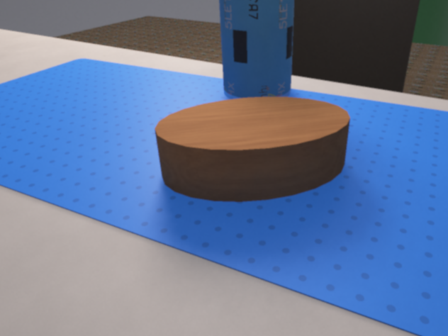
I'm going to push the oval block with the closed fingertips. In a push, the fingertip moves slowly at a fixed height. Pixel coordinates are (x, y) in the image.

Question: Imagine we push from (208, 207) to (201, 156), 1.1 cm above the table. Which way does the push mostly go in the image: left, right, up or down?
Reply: up

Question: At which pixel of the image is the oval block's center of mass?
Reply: (255, 143)

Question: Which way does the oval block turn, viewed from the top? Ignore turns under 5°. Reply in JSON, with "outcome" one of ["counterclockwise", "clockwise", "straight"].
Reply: {"outcome": "clockwise"}
